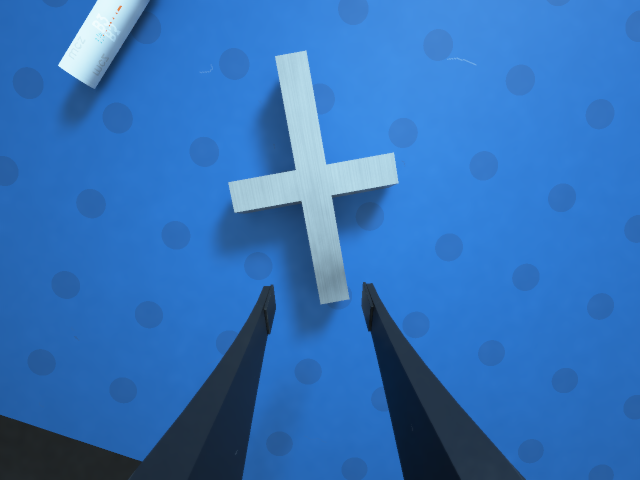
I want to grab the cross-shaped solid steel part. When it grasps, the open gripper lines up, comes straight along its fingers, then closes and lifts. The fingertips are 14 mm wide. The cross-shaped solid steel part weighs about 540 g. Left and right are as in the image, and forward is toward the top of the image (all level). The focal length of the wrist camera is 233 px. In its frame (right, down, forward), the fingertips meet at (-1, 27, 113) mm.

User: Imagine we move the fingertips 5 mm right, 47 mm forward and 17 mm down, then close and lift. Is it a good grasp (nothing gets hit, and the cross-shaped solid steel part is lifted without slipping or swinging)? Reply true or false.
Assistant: false

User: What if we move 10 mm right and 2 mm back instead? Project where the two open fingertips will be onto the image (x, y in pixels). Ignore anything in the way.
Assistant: (294, 299) and (381, 297)

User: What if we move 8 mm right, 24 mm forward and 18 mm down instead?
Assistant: (293, 242) and (370, 240)

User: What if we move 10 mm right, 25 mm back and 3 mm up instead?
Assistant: (296, 349) and (383, 346)
